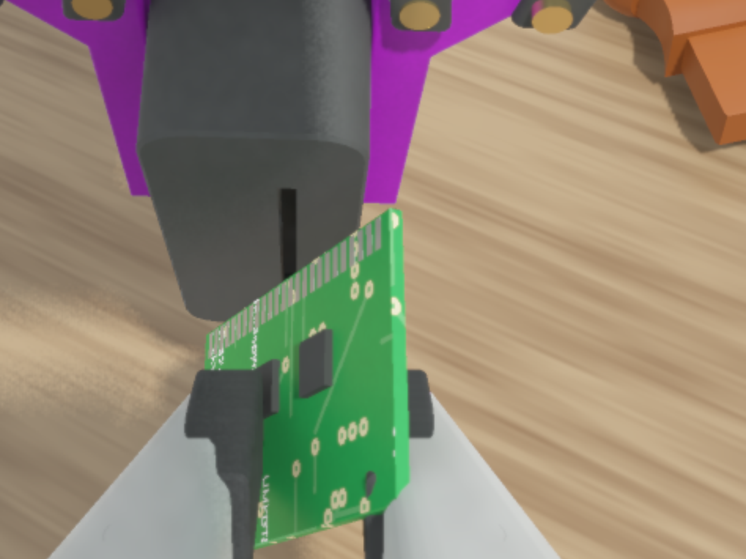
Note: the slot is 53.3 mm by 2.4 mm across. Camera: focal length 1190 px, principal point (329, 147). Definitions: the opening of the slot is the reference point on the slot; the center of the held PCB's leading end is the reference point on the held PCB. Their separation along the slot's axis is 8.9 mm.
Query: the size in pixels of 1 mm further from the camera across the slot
2.2
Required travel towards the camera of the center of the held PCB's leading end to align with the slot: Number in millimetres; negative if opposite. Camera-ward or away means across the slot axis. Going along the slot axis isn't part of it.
-18
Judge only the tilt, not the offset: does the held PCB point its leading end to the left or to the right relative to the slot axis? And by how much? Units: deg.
1° left
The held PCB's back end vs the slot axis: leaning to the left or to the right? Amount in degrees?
1° right
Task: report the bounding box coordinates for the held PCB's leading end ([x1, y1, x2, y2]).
[207, 208, 399, 334]
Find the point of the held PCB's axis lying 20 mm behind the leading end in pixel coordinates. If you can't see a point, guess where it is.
(288, 441)
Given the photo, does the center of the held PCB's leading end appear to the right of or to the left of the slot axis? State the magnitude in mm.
0 mm
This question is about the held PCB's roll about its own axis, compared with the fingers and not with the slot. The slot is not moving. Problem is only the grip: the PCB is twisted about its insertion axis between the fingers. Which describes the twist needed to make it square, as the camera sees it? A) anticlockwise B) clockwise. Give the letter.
A
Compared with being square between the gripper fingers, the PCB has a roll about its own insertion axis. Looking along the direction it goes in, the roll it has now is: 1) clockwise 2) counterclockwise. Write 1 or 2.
1
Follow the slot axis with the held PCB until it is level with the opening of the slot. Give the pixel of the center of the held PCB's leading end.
(293, 213)
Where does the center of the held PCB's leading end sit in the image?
(290, 280)
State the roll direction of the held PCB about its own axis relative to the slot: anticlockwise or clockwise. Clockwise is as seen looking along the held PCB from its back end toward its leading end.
clockwise
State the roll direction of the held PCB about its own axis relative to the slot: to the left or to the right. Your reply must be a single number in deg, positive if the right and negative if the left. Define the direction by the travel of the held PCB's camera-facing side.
+26
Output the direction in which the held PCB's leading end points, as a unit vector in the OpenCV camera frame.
[0.00, -0.90, 0.43]
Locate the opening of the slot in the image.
(288, 257)
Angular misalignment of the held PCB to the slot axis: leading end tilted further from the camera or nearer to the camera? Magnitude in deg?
2° further
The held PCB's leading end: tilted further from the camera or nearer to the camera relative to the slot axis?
further
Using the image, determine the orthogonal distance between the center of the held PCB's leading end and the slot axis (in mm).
18
